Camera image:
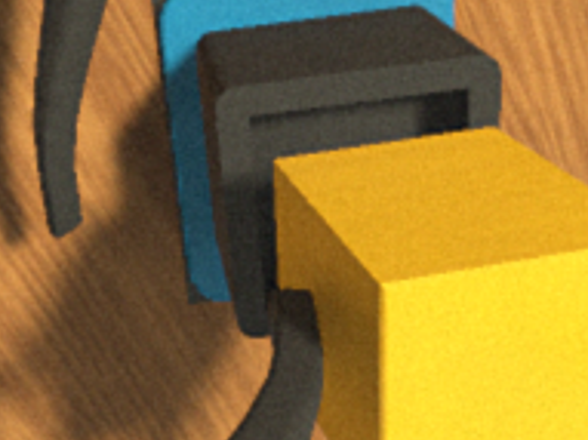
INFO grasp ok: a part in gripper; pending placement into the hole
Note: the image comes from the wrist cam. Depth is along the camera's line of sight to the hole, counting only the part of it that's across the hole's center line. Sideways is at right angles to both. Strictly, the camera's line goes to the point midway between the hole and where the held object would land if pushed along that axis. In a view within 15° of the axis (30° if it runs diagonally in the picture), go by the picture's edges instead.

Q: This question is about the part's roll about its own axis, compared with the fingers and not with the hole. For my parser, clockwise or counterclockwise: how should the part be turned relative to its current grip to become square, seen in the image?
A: clockwise

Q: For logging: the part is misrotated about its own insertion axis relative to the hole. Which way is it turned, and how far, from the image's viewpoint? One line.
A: clockwise 2 degrees

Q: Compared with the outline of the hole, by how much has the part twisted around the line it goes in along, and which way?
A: Clockwise, 2°.

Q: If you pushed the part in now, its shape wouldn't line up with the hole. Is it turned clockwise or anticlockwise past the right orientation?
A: It's turned clockwise past it.

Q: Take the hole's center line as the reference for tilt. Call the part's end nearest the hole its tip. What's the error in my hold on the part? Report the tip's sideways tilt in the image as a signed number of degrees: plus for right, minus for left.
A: -6°

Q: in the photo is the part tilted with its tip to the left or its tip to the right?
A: left

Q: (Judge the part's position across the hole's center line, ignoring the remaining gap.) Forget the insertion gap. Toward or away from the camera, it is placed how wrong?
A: Too much toward the camera
